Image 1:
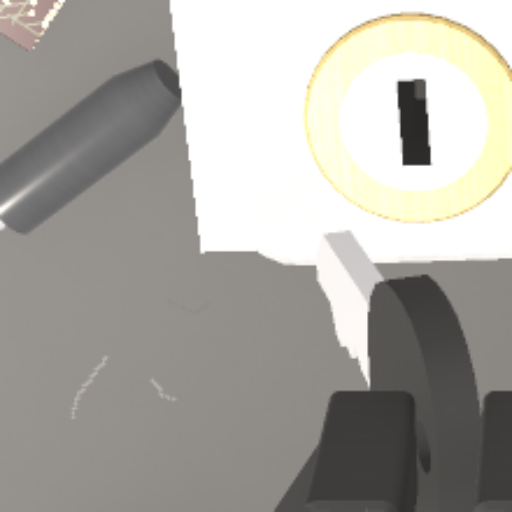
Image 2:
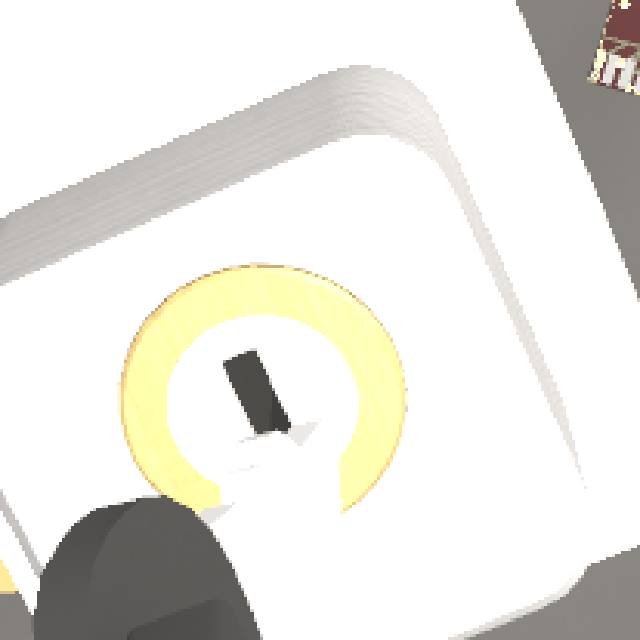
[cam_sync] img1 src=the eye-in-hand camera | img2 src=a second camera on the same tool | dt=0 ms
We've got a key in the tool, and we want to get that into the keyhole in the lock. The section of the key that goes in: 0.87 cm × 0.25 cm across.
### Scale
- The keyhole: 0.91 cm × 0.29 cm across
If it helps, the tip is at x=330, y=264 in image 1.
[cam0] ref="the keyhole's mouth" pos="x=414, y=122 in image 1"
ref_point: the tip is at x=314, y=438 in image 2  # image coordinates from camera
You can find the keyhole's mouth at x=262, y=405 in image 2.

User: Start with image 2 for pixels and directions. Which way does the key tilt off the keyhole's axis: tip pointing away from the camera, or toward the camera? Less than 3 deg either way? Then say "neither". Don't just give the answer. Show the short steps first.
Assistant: Tip at x=314, y=438
10 mm back along its center line: x=266, y=510
If it were straight, that would be at x=315, y=493
The difference has a component of 21.2 px away from the camera
At about 14.49 px/mm, that's 21.2 / 14.49 = 1.5 mm
Its rear end leans asin(1.5 / 10) = 9° that way, so its tip points toward the camera
Answer: Toward
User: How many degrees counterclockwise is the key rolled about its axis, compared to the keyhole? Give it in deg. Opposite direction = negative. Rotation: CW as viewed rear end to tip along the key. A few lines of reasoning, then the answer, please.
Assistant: Across its tip, its midline runs from x=307, y=422 to x=321, y=455
Matched to the keyhole, that would run from x=306, y=422 to x=322, y=455
So it's rolled about 2° clockwise
Answer: -2
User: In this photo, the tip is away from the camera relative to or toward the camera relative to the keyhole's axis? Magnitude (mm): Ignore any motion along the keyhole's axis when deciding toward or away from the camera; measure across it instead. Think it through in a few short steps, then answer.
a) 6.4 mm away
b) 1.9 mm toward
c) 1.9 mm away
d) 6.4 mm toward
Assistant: Image 2: tip at x=314, y=438, keyhole at x=262, y=405
Image 1: tip at x=330, y=264, keyhole at x=414, y=122
Let g be the gap along the axis, d the offset away from image 2's camera, and s the offset to the right in image 2
s ≈ 3.8 mm
In image 2 it looks 2.1 mm out along the axis: 0.34 g + 0.94 d - 0.03 s = 2.1
In image 1 it looks 13.9 mm out along the axis: 0.36 g - 0.92 d - 0.17 s = 13.9
Solving: g = 24.1 mm, d = -6.4 mm
Answer: d
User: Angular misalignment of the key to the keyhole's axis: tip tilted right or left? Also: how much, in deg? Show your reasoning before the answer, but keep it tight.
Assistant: Tip at x=314, y=438
10 mm back along its center line: x=266, y=510
If it were straight, that would be at x=315, y=493
The difference has a component of 48.3 px left
At about 15.69 px/mm, that's 48.3 / 15.69 = 3.1 mm
Its rear end leans asin(3.1 / 10) = 18° that way, so its tip points right
Answer: Right, 18 deg
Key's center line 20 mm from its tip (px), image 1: x=389, y=357
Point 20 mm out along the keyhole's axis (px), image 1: x=399, y=200
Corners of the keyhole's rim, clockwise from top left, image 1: x=396, y=80, x=425, y=79, x=431, y=164, x=403, y=165
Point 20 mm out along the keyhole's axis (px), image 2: x=258, y=503
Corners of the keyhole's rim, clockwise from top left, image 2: x=220, y=362, x=254, y=347, x=303, y=449, x=269, y=463
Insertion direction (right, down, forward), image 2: [0.01, -0.38, 0.93]
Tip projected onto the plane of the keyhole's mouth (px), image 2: x=313, y=326
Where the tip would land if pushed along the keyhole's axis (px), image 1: x=355, y=164
